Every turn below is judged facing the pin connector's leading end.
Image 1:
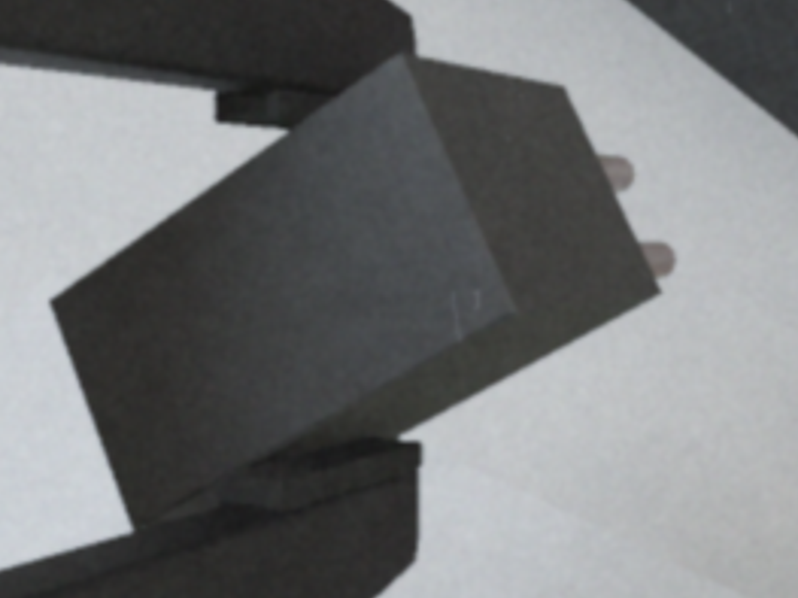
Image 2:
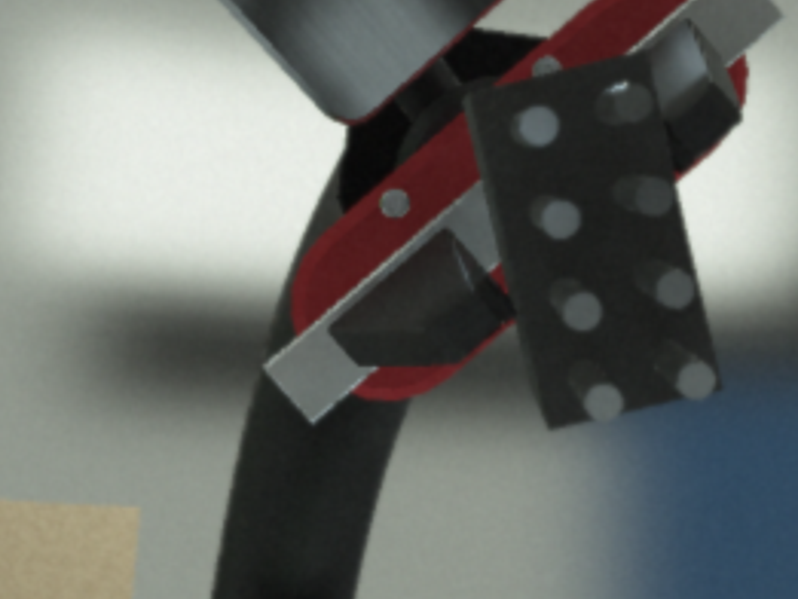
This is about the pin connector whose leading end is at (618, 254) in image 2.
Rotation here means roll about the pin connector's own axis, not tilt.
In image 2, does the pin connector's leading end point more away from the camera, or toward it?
toward

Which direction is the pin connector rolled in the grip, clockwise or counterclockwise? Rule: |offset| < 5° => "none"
clockwise
